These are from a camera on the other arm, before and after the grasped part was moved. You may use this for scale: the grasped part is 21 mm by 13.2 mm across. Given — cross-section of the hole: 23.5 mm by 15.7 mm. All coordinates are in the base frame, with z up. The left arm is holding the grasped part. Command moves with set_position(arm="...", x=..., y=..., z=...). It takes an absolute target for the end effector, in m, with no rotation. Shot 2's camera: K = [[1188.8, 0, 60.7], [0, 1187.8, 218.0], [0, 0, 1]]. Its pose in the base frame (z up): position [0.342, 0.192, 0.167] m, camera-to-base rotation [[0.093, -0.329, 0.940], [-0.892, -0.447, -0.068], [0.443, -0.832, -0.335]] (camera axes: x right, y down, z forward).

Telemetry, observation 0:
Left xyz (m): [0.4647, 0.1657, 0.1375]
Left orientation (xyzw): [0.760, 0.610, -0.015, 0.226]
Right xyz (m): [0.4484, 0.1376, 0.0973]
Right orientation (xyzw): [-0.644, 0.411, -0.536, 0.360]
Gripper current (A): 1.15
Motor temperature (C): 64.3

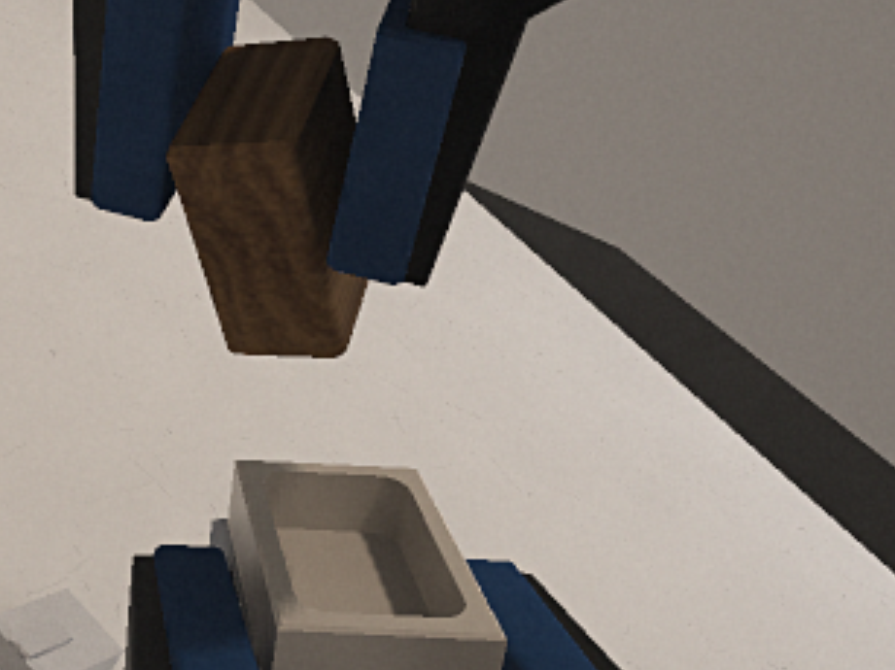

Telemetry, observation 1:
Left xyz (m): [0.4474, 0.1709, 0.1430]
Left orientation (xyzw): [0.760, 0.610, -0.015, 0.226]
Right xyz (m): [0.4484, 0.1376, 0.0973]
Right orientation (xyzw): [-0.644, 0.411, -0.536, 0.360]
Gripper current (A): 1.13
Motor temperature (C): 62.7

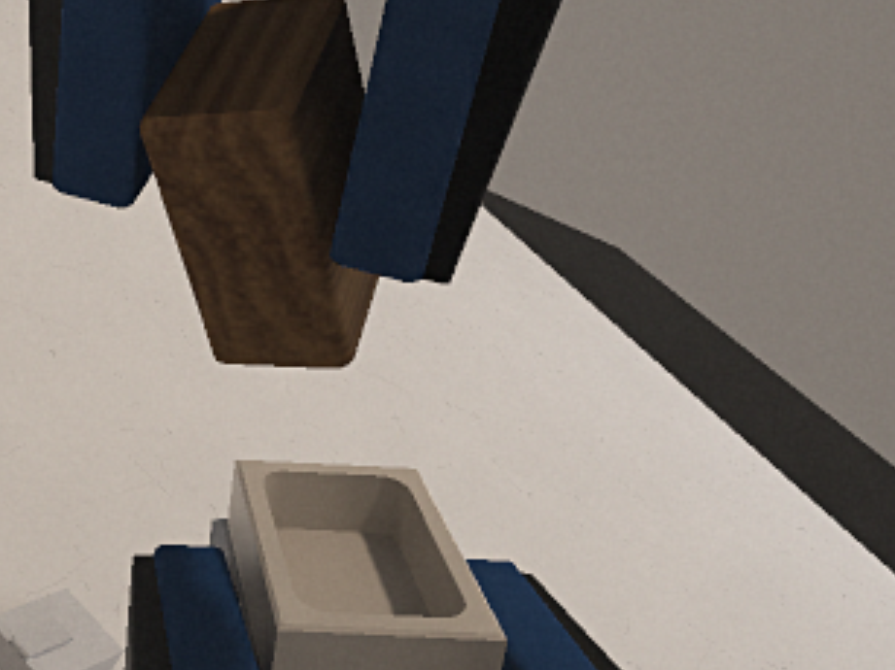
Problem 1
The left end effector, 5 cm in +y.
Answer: set_position(arm="left", x=0.4474, y=0.2209, z=0.1430)

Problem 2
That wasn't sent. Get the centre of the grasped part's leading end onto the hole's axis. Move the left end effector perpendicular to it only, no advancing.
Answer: set_position(arm="left", x=0.4425, y=0.1644, z=0.1458)
